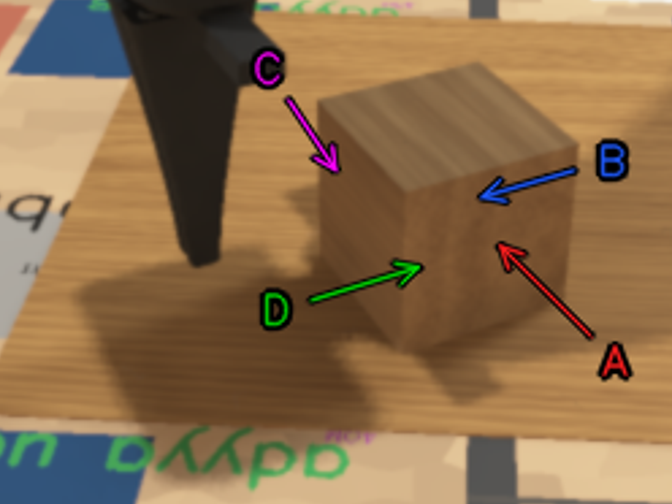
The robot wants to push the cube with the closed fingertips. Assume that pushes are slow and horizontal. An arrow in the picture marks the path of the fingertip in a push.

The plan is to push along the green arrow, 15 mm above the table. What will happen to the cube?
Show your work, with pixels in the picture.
The push goes from [311, 300] to [418, 267].
In the picture, it goes mostly right.
The center of mass is at [442, 201]. Projected to the push's height, it's at [441, 228].
The push's line passes below the center of mass.
Pushing right, below the center of mass, turns it counterclockwise.
Answer: It slides, and turns counterclockwise by about 10° (seen from above).
